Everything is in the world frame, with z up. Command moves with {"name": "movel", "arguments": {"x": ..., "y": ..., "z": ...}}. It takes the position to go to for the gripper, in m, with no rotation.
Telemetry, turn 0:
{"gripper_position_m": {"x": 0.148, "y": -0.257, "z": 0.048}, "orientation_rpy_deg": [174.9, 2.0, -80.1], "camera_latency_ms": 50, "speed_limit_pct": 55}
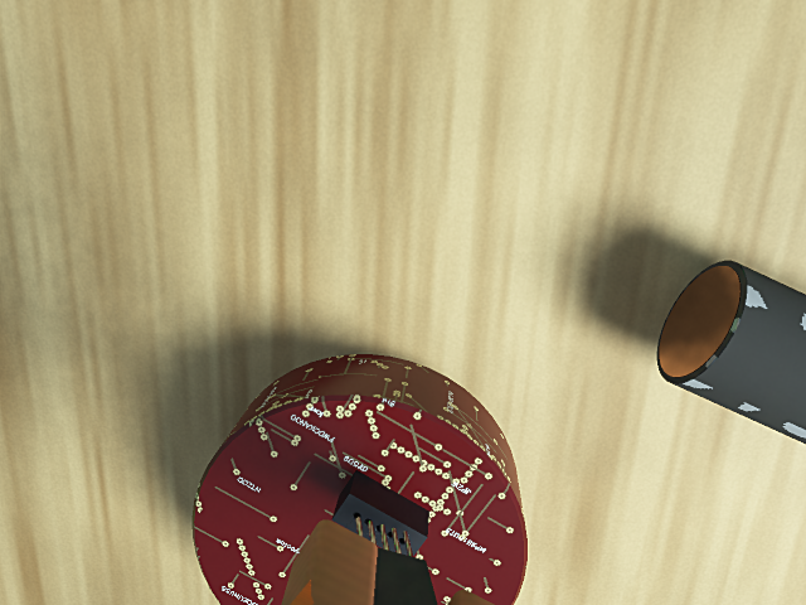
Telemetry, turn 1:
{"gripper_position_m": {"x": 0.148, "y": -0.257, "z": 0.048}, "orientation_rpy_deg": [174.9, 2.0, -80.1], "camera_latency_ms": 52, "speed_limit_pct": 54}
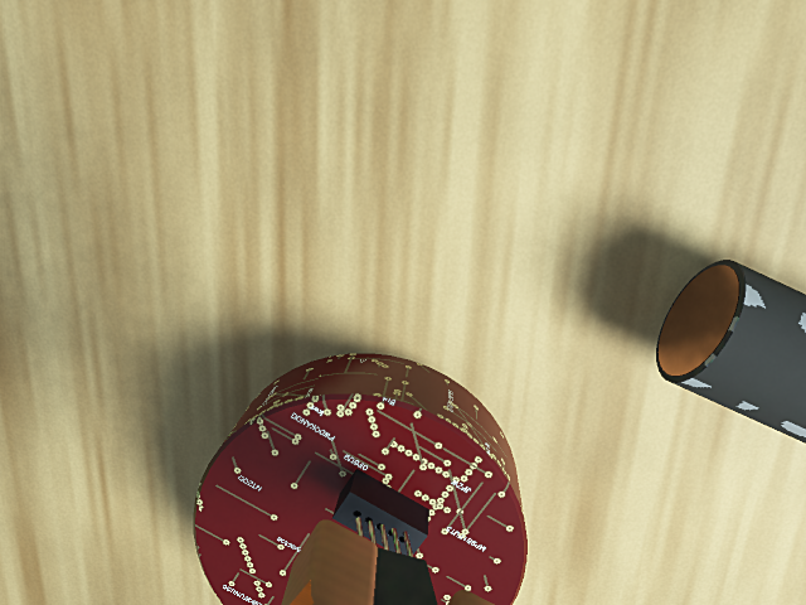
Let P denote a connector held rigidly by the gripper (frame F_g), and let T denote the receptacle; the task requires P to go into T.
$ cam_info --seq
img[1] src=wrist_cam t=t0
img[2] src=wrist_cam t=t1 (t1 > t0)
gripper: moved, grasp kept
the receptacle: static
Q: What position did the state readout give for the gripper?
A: {"x": 0.148, "y": -0.257, "z": 0.048}
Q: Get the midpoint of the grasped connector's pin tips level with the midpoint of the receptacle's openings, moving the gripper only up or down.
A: {"name": "movel", "arguments": {"x": 0.148, "y": -0.257, "z": 0.045}}
